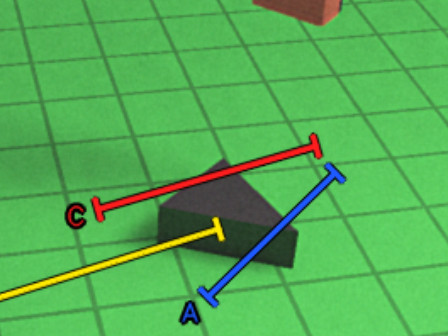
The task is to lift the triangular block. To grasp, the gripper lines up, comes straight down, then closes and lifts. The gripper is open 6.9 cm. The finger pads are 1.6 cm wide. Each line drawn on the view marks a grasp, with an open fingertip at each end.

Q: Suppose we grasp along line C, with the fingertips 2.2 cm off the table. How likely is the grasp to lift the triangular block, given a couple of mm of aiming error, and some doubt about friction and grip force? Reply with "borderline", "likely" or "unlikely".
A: unlikely
